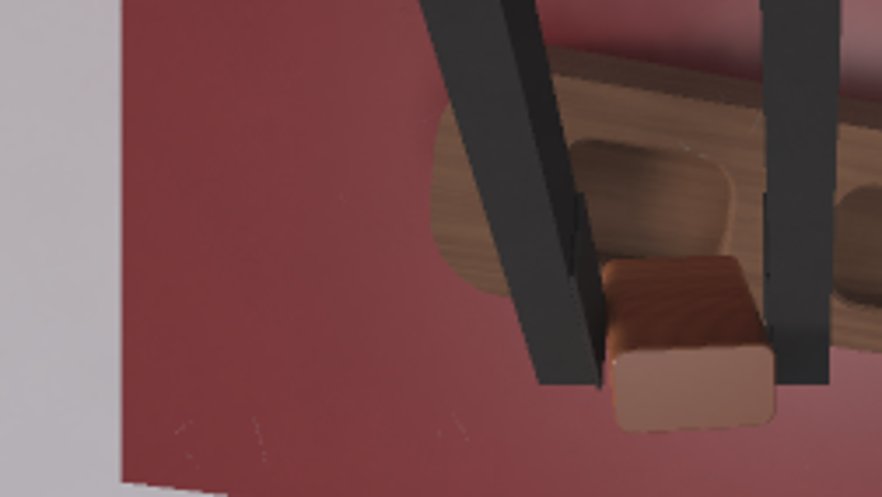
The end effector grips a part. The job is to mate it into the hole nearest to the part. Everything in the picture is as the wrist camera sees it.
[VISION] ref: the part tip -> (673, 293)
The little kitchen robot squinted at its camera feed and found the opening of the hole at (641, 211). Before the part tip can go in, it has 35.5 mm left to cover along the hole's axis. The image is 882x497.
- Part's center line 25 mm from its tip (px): (693, 380)
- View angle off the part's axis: 19°
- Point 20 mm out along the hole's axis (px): (635, 251)
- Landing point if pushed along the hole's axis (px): (676, 214)

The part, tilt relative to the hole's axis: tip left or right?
Left

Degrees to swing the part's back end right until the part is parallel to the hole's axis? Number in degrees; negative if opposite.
-5

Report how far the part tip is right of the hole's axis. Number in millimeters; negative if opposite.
5

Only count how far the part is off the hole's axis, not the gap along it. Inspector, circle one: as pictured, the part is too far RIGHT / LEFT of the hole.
Right

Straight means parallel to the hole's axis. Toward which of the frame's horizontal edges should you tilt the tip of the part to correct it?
Toward the bottom edge

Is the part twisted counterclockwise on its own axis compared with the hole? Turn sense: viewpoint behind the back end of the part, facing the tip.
Yes

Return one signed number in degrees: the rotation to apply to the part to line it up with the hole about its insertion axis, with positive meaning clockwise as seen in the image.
10
